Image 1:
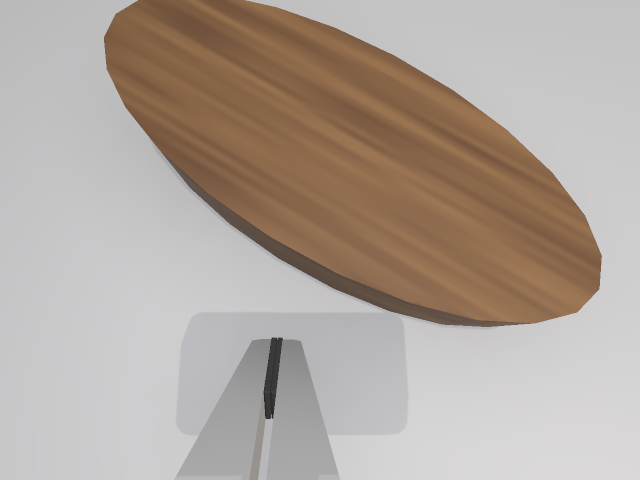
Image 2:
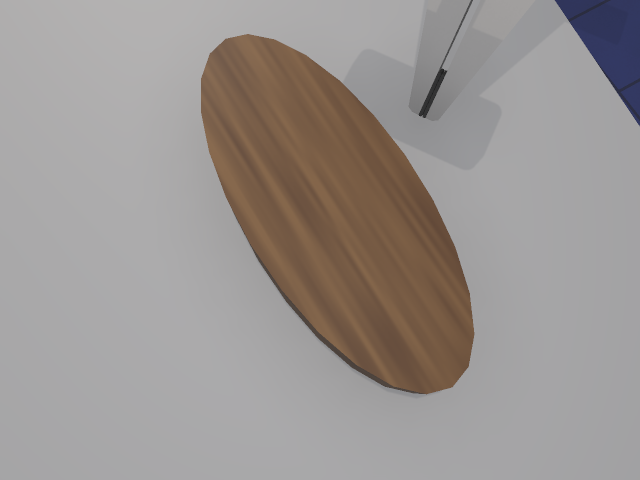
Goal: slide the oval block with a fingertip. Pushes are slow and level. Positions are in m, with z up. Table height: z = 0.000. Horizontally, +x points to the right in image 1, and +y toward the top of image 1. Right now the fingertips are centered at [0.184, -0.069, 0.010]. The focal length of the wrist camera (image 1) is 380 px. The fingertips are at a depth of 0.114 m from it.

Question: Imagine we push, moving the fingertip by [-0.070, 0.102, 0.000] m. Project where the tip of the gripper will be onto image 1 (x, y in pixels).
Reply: [91, 57]

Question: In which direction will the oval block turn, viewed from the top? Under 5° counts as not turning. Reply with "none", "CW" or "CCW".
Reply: none

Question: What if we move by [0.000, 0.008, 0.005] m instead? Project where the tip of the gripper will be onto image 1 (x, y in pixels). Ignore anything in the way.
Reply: [276, 322]
